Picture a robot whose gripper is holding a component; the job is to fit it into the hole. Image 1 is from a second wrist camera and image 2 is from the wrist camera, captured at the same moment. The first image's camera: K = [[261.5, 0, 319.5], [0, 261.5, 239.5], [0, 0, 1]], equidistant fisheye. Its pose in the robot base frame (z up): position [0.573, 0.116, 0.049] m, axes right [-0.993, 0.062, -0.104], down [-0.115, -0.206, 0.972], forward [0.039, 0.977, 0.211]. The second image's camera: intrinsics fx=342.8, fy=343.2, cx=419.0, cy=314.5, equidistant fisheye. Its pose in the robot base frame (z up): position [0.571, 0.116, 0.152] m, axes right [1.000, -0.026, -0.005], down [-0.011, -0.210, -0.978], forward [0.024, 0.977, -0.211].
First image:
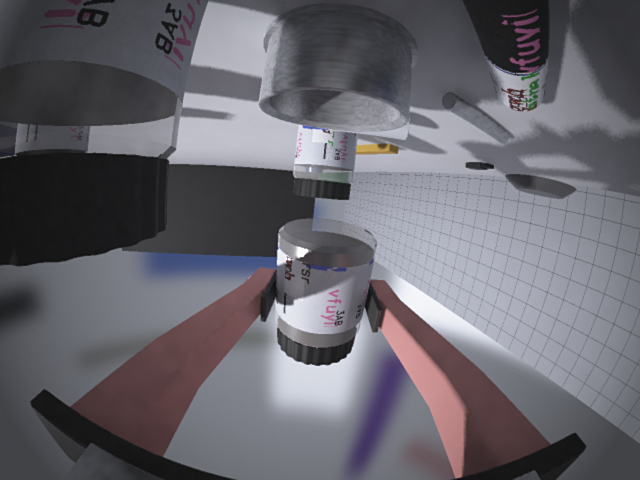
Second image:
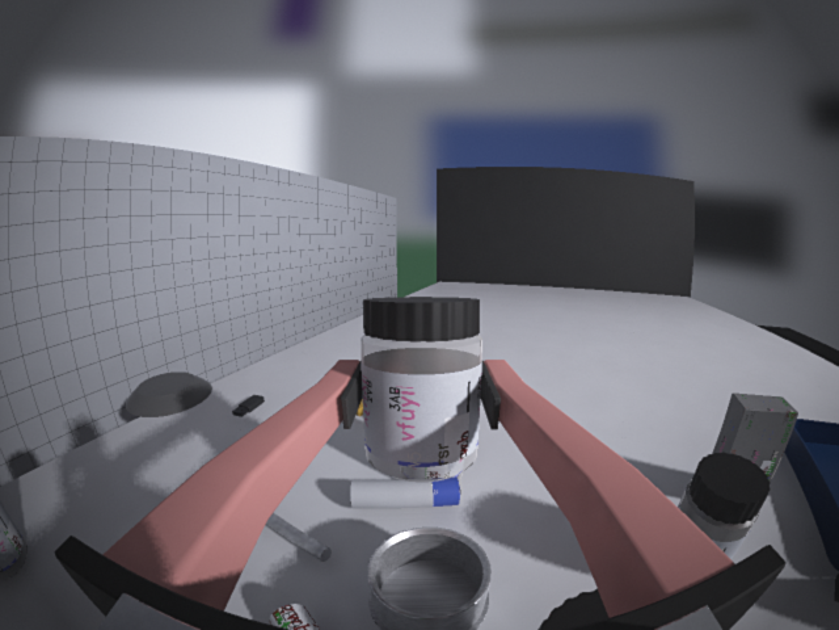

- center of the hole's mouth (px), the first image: (333, 114)
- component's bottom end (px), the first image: (328, 230)
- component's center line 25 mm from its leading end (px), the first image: (322, 280)
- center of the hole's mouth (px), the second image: (429, 568)
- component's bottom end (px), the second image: (421, 455)
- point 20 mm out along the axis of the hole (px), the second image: (430, 540)
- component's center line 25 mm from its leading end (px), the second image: (421, 397)
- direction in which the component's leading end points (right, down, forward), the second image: [0.00, 1.00, 0.09]
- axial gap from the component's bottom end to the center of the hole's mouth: 0.045 m
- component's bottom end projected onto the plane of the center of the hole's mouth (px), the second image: (421, 529)
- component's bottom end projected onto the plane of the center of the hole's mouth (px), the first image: (339, 129)
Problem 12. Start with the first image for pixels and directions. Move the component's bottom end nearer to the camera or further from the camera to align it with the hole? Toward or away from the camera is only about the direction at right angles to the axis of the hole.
nearer
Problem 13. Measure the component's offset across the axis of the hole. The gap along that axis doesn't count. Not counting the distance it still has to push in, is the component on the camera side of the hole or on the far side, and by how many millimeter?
On the far side, 24 mm.
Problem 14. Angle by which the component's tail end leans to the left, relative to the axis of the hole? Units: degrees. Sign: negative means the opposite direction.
0
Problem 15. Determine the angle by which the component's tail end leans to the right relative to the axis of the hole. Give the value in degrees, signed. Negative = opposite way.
0
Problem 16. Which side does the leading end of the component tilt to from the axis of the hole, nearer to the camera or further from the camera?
nearer
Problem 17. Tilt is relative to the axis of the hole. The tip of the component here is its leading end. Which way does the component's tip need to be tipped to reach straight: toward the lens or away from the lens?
Away from the lens, by 7°.
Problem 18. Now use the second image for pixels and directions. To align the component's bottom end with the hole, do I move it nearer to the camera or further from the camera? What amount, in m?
nearer, 0.024 m
